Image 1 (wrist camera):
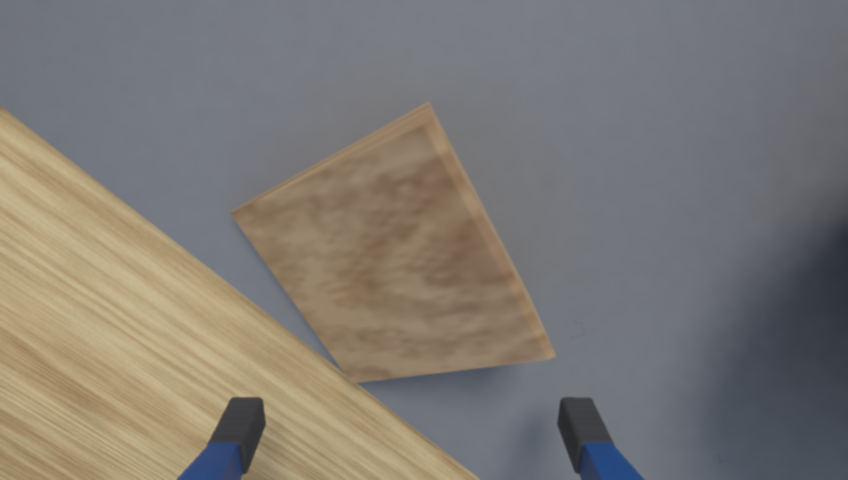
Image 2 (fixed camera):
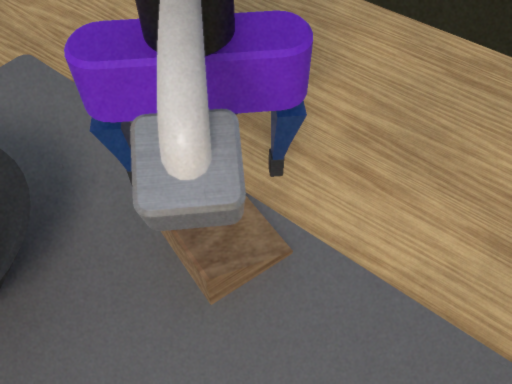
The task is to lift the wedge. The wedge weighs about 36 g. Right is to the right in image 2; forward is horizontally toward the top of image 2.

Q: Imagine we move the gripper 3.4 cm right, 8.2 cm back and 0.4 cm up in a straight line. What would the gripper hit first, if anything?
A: The wedge
